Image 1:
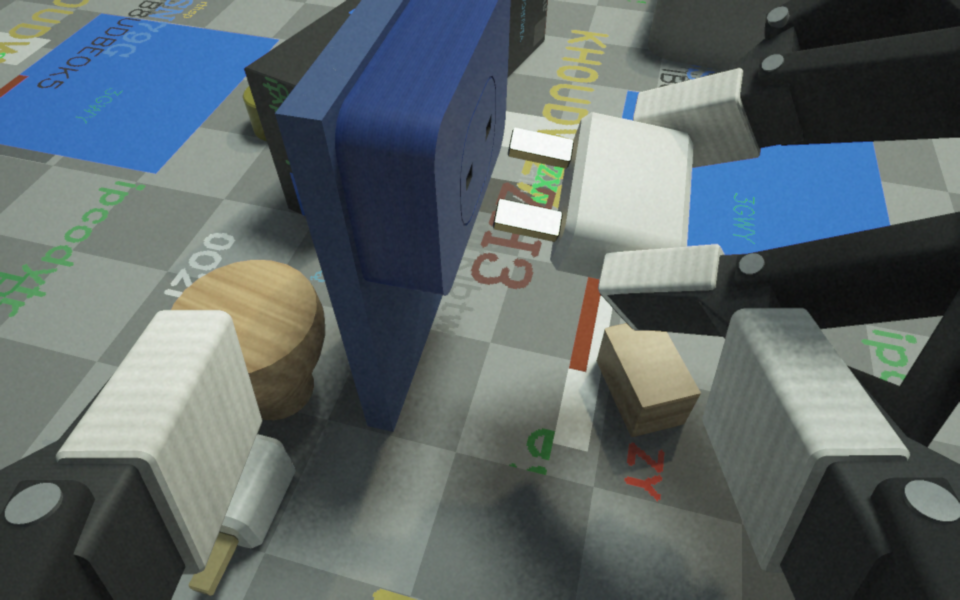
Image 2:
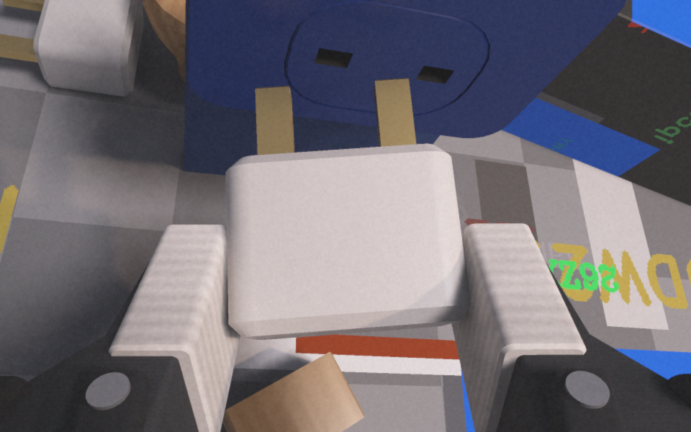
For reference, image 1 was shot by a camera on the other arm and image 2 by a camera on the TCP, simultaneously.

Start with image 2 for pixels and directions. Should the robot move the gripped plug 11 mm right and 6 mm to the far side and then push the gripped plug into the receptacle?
Not yet. Swing the gripped plug's rear end 9° to the near side, pivoting on its tip. Twist it 16° clockwise, as seen from its rear end. Then make that move, and push it straight in.
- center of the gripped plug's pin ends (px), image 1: (502, 177)
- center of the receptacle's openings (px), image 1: (479, 151)
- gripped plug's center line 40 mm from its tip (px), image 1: (655, 209)
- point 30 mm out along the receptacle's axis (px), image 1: (589, 168)
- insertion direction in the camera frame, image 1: [-0.97, -0.18, 0.15]
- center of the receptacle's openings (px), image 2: (385, 66)
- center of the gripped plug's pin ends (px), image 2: (332, 86)
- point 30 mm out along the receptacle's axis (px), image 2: (395, 199)
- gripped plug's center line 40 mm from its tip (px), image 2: (348, 300)
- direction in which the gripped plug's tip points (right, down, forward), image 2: [-0.07, -0.97, 0.25]
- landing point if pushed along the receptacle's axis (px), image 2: (331, 48)
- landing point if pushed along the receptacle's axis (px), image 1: (468, 171)

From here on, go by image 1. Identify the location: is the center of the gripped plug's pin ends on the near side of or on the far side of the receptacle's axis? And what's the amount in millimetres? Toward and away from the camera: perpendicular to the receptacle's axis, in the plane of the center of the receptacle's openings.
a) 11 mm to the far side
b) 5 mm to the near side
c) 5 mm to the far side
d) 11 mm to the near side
d
